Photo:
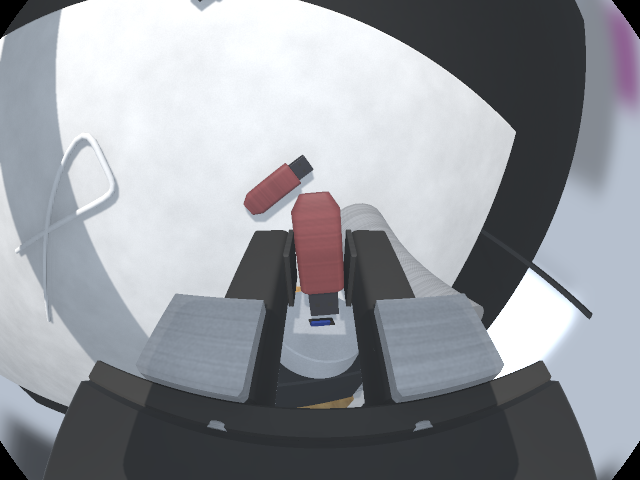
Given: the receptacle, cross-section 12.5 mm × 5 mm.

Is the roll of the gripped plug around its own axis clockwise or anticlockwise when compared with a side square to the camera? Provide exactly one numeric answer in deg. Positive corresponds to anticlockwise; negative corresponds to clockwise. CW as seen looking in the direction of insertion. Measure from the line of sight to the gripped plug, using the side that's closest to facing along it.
-1
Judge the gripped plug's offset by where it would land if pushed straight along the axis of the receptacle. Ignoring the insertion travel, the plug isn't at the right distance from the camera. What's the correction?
Move it farther from the camera.
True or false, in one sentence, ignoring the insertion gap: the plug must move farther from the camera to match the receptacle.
True, it must move farther from the camera.
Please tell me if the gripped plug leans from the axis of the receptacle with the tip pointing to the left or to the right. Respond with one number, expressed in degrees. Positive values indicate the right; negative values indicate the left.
20
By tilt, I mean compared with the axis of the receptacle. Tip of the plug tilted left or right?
Right
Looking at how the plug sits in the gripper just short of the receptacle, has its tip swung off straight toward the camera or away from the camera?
Its tip has swung 3° toward the camera.
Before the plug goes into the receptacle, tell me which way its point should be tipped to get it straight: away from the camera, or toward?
Away
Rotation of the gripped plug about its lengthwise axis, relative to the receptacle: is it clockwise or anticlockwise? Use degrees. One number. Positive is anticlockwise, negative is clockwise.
-18
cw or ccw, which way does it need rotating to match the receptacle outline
ccw
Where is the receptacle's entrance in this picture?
(321, 321)
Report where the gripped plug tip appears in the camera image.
(324, 312)
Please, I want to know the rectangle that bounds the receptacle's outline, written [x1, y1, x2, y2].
[308, 317, 335, 326]
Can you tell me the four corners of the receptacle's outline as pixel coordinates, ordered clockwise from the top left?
(308, 318), (332, 317), (335, 324), (310, 326)
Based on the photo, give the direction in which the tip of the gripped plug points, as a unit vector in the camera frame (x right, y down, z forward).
[0.08, 0.95, 0.32]
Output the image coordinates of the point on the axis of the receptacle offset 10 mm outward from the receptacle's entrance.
(327, 307)
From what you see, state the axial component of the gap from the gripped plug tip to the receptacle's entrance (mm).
11 mm
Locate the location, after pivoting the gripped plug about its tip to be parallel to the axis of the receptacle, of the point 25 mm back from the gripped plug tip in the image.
(341, 265)
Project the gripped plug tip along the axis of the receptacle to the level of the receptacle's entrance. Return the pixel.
(319, 328)
